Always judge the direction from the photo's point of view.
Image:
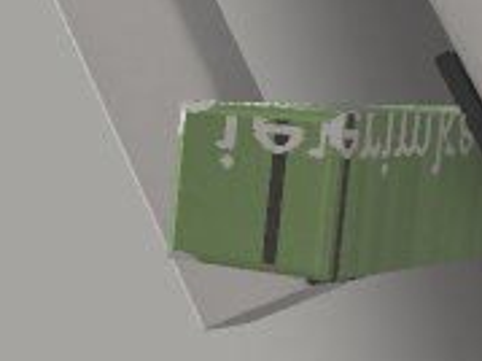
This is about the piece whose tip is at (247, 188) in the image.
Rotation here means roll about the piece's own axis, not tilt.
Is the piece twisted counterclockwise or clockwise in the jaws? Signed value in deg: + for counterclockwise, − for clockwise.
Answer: -31
